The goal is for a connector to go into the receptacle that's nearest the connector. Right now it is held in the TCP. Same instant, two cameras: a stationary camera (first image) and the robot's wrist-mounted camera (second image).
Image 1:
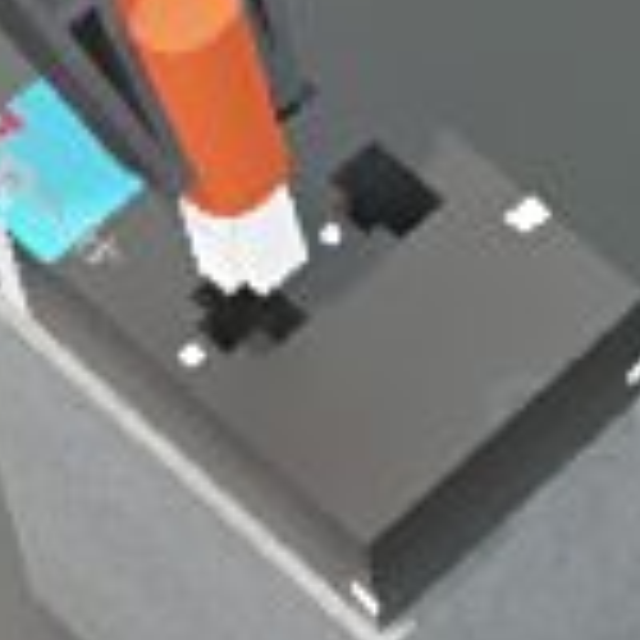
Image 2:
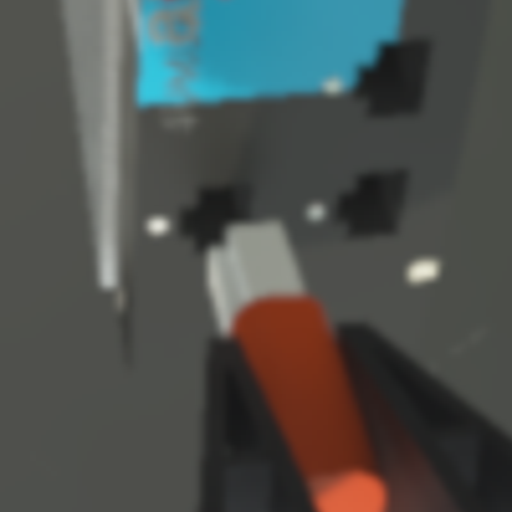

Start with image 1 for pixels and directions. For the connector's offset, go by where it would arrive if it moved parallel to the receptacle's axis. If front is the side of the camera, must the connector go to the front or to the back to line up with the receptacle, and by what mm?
To the front, 2.0 mm.
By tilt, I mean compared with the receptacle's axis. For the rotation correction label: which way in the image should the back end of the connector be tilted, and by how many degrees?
Right, 4°
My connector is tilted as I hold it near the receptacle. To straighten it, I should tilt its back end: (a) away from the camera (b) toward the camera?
b
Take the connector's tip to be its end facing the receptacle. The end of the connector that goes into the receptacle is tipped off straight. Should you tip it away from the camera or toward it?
away
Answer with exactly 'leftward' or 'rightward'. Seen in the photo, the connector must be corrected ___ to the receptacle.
leftward
